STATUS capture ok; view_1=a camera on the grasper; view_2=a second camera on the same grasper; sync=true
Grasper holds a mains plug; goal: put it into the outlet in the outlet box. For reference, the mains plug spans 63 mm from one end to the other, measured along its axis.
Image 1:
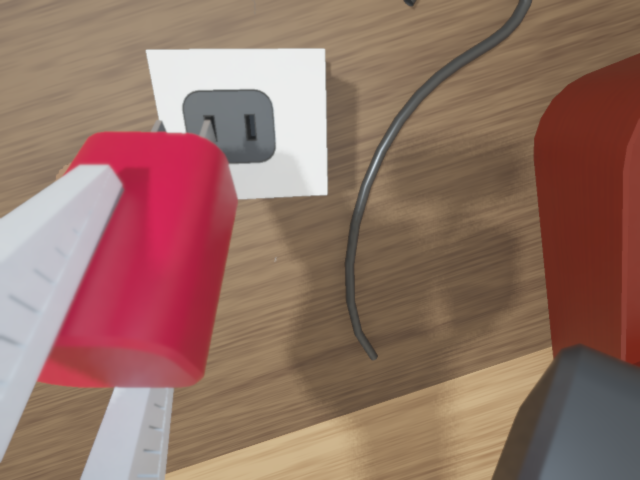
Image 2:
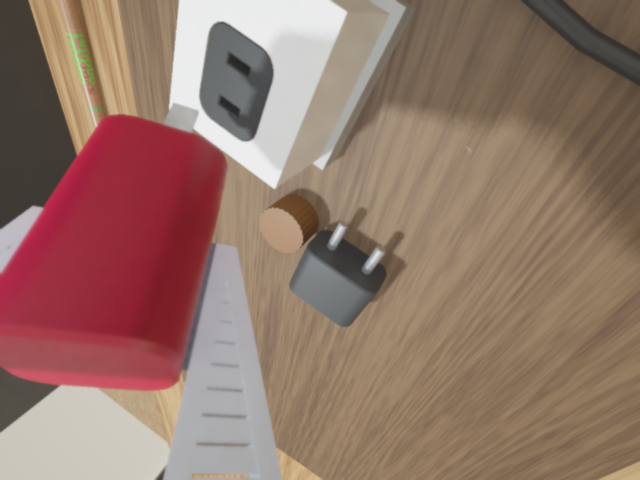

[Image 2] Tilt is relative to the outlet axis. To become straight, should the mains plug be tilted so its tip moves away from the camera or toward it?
It should be tilted so its tip moves toward the camera.

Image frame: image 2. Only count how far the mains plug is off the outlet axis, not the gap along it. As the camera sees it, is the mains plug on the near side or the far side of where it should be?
the far side

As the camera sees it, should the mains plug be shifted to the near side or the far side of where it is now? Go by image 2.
the near side

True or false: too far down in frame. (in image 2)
True

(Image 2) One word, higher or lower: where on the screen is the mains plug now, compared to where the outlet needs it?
lower

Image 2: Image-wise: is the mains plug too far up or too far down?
Too far down

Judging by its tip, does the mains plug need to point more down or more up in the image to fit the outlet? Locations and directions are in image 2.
down

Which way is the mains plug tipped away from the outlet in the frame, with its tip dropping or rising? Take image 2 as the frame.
rising
